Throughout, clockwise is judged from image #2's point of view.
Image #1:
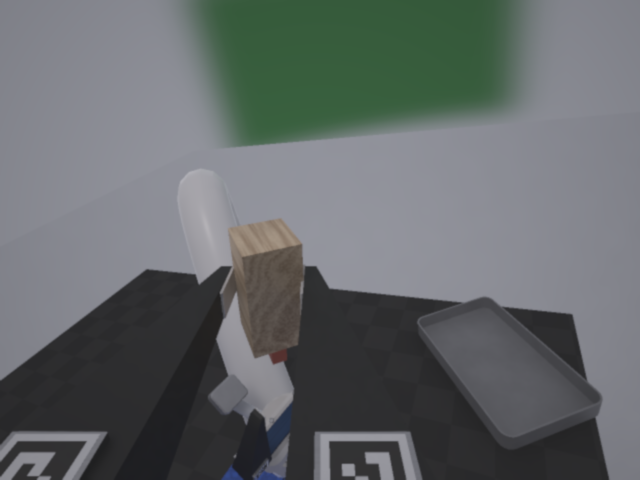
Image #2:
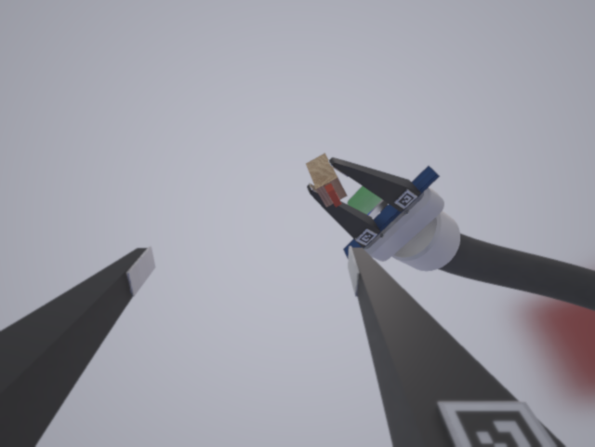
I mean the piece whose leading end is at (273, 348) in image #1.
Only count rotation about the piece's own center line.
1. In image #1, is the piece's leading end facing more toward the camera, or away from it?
away
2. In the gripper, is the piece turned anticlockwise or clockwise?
clockwise
